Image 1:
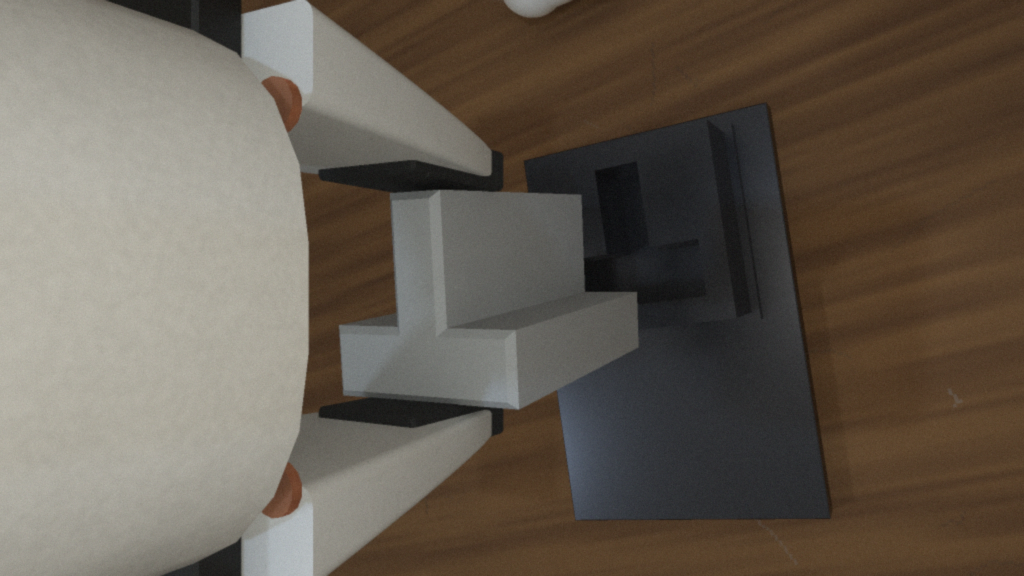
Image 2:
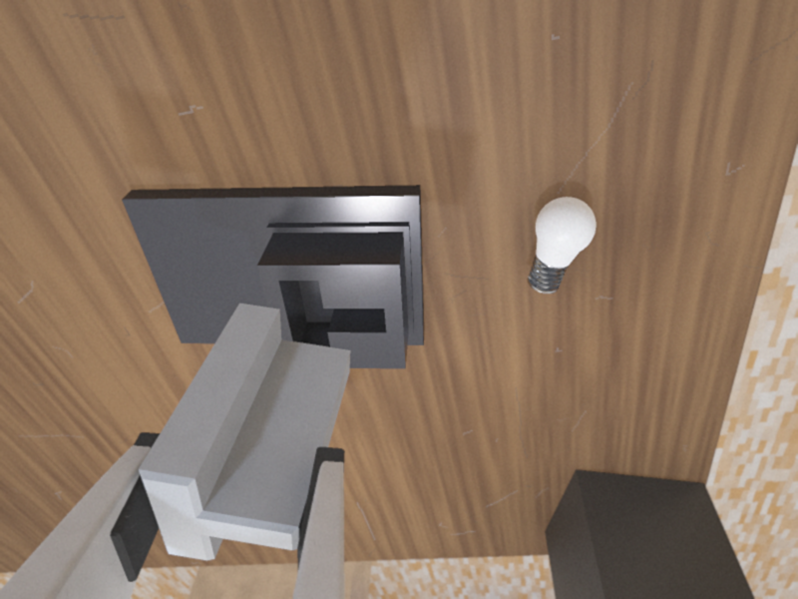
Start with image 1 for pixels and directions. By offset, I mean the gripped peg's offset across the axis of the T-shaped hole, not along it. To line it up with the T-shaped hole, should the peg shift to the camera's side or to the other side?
the camera's side
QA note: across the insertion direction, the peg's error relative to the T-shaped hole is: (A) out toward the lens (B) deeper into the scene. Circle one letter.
B
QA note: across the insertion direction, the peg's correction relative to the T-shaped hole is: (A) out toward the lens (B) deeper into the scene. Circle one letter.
A
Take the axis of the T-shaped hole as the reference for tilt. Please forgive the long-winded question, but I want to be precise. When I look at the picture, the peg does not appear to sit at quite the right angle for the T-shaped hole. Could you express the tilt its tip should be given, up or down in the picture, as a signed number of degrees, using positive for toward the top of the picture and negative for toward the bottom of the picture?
-3°
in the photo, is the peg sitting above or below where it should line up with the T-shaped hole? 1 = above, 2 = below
2
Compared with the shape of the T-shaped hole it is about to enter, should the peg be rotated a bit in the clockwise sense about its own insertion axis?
No
